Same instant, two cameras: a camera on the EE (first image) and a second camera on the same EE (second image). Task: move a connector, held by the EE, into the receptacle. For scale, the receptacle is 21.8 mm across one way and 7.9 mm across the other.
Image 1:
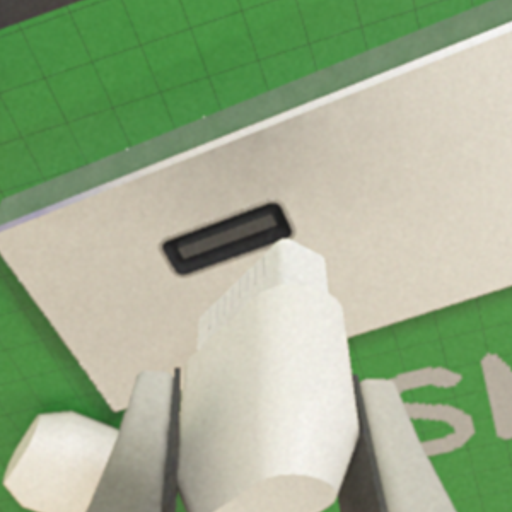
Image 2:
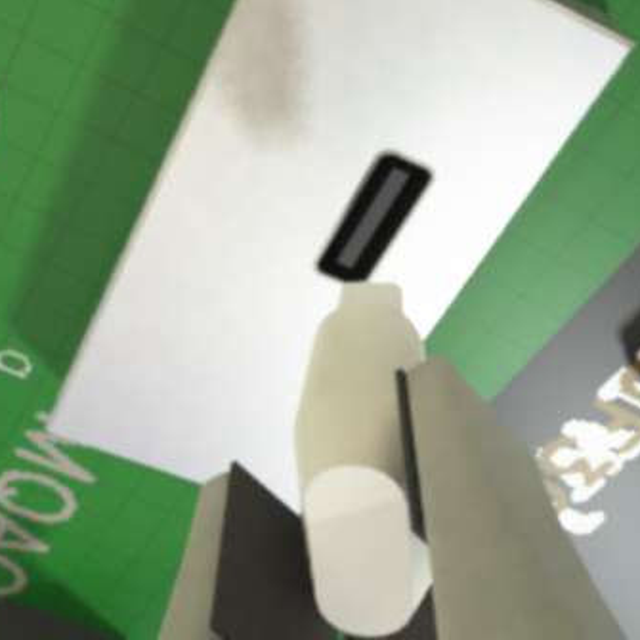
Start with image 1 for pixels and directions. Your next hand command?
Swing the connector's rear end 10.5° nearer to the camera, pivoting on its leading end. Turn it 32.3° clockwise, as seen from its rear end. Shift the connector 4.7 mm to the left and 4.9 mm further from the camera. Then slide it straight in.
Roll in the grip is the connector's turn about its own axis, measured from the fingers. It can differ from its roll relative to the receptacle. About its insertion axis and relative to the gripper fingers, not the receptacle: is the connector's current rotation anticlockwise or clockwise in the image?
clockwise
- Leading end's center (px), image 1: [258, 291]
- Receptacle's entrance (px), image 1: [226, 239]
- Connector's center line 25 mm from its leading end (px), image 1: [261, 460]
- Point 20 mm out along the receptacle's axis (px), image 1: [226, 317]
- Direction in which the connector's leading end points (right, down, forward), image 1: [0.03, -0.64, 0.77]
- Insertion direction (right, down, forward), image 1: [0.01, -0.49, 0.87]
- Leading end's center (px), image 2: [376, 359]
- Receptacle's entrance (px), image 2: [372, 222]
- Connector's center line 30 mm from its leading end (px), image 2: [360, 546]
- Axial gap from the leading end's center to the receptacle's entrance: 20.5 mm
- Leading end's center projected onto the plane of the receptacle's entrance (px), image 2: [369, 262]
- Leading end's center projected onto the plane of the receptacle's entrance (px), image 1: [254, 214]
